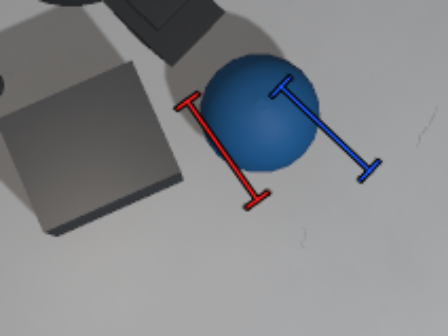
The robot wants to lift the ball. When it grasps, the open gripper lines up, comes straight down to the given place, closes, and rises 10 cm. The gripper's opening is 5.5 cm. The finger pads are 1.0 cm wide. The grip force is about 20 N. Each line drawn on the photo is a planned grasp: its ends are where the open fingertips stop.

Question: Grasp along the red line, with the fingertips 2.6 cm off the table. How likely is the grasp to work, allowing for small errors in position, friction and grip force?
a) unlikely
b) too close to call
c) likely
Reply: a
